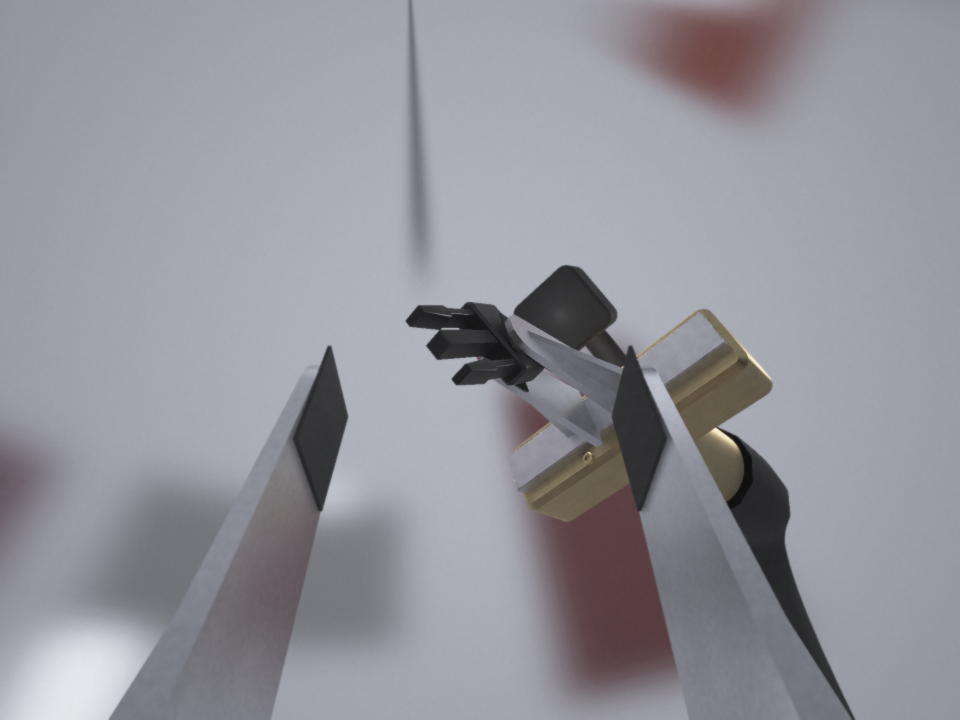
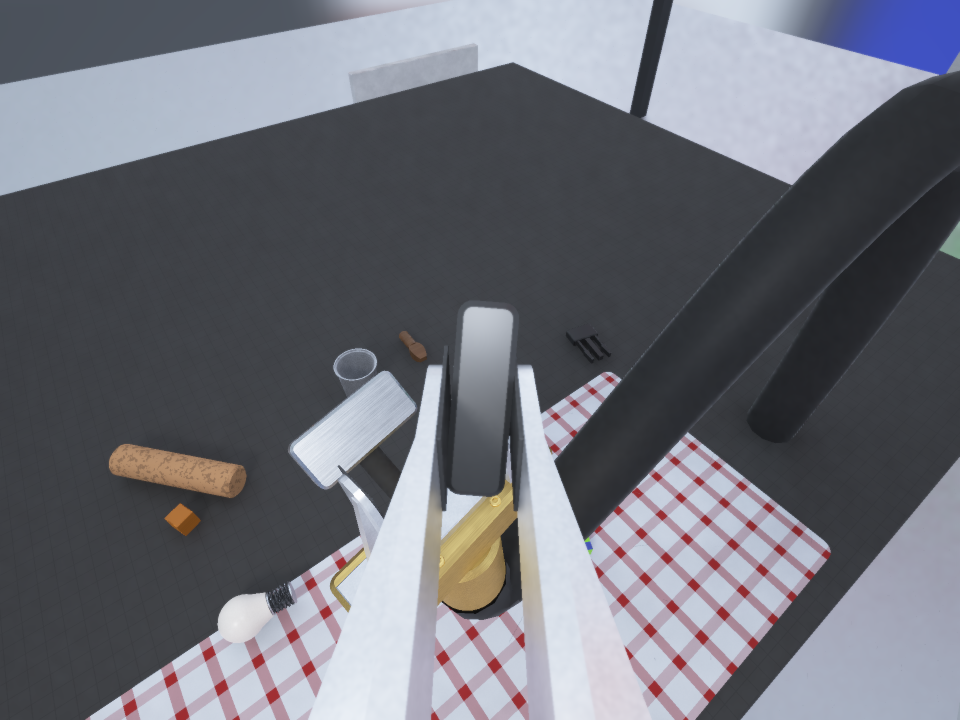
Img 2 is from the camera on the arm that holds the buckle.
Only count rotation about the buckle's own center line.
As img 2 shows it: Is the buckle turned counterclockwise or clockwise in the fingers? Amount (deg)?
4° clockwise
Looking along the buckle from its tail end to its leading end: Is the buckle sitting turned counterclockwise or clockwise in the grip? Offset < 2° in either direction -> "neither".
clockwise
